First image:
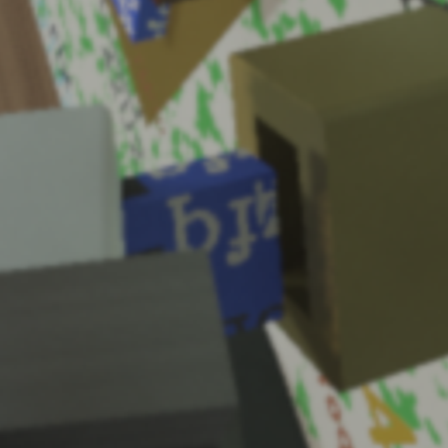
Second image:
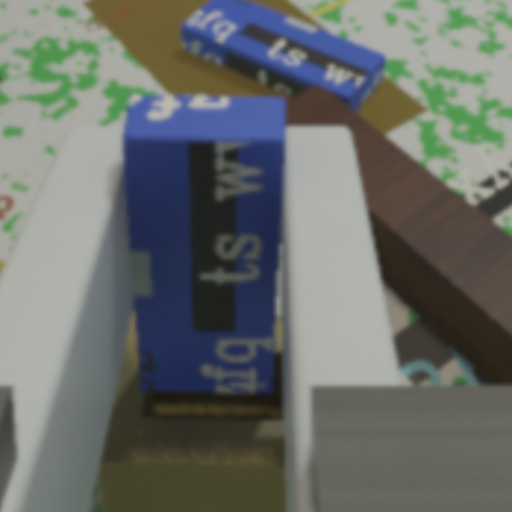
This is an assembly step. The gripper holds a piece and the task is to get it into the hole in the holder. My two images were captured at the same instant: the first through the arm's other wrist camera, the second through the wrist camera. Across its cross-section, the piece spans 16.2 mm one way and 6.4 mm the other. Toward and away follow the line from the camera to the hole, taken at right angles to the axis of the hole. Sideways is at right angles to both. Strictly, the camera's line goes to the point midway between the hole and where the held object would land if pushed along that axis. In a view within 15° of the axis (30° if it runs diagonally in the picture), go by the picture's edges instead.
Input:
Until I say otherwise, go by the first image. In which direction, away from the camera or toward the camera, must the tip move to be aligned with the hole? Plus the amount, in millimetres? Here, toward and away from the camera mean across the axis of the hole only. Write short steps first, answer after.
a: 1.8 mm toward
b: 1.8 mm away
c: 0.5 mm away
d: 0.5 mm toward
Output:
The first image: tip at (265, 231), hole at (282, 216)
The second image: tip at (207, 368), hole at (221, 383)
Let g be the gap along the axis, d the offset away from the first image's camera, and s the offset downward in the first image
s ≈ 1.0 mm
In the first image it looks 2.1 mm out along the axis: 0.93 g + 0.38 d = 2.1
In the second image it looks 1.8 mm out along the axis: 0.54 g + 0.76 d - 0.37 s = 1.8
Solving: g = 1.5 mm, d = 1.8 mm
Answer: a

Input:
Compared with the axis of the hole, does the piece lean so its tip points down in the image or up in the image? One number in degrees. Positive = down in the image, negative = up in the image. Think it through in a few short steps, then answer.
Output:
Tip at (265, 231)
10 mm back along its center line: (175, 256)
If it were straight, that would be at (175, 258)
The difference has a component of 1.8 px up in the image
At about 10.48 px/mm, that's 1.8 / 10.48 = 0.2 mm
Its tail end leans asin(0.2 / 10) = 1° that way, so its tip points down in the image
Answer: +1

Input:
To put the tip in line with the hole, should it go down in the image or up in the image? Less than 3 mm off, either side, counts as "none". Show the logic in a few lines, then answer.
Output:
Tip at (265, 231), hole at (282, 216)
Gap along the axis ≈ 1.6 mm
Pushed straight in, it lands at (279, 227)
Its miss has a component of 10.3 px down in the image
Scale that way ≈ 10.22 px/mm
Offset = 10.3 / 10.22 = 1.0 mm
Answer: none

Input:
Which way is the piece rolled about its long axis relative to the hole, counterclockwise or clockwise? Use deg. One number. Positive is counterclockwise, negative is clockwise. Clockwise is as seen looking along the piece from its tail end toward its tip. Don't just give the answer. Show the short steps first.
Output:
Across its tip, its midline runs from (260, 158) to (270, 302)
Matched to the hole, that would run from (261, 158) to (269, 301)
So it's rolled about 1° counterclockwise
Answer: +1

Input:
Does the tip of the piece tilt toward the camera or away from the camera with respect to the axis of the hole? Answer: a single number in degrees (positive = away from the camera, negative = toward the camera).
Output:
+2

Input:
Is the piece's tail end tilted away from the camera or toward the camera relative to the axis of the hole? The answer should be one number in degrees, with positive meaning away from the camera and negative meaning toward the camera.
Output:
-2
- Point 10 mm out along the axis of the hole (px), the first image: (191, 242)
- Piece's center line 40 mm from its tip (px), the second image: (205, 141)
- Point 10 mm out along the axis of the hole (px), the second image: (219, 334)
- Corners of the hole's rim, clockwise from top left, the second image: (150, 349), (297, 351), (297, 421), (141, 418)
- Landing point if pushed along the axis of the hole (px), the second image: (208, 376)

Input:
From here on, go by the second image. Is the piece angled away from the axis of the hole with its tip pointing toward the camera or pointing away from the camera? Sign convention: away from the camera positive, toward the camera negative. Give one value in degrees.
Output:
+1

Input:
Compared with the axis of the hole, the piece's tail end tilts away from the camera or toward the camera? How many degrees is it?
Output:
Toward, 1°
